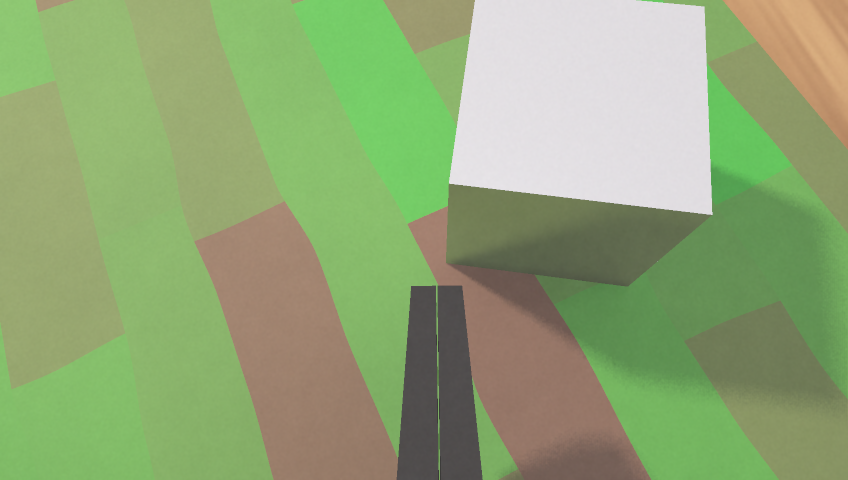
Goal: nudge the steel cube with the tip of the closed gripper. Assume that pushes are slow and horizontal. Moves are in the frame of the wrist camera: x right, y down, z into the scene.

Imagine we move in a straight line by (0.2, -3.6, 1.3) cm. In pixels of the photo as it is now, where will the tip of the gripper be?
(444, 143)

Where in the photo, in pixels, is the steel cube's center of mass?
(559, 150)

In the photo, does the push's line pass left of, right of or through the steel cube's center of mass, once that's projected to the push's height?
Left of it

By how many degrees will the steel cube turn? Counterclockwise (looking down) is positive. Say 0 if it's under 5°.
-36

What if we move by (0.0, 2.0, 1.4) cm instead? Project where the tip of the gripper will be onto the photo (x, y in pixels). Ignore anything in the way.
(435, 438)

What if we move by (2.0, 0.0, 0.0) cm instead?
(557, 349)
